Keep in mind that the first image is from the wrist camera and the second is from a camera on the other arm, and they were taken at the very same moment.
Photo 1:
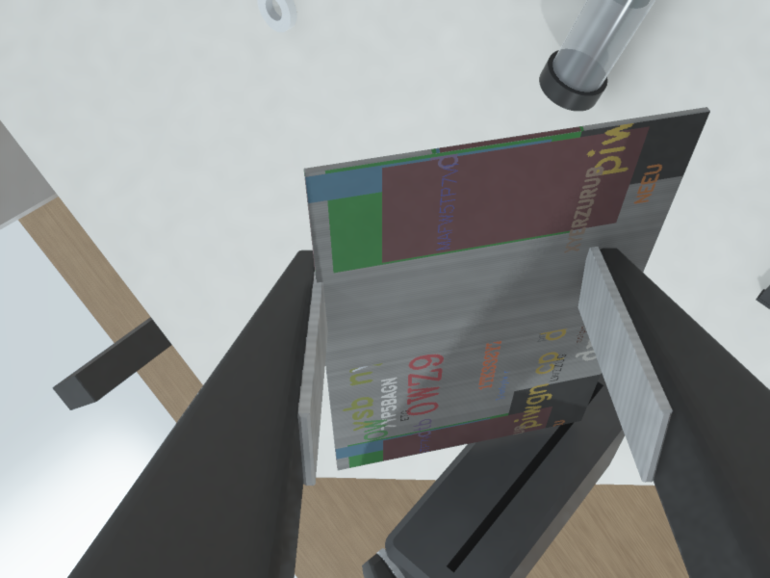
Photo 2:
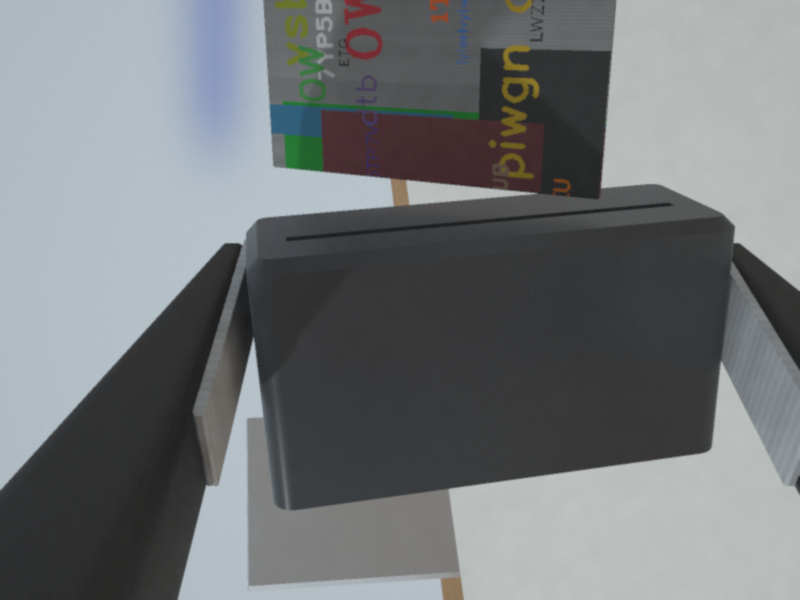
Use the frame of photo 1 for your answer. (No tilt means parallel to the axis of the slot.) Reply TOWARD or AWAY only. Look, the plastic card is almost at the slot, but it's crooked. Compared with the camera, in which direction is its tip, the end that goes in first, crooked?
TOWARD

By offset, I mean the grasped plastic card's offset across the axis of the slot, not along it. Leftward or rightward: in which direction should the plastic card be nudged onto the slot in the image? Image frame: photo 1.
Rightward

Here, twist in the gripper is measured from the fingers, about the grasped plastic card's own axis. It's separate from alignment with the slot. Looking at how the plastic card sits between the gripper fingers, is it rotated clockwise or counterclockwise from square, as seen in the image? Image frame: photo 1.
Counterclockwise

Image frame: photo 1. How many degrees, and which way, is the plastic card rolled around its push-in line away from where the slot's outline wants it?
36.4° clockwise.

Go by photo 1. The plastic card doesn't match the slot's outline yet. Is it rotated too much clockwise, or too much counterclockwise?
It's rotated too much clockwise.
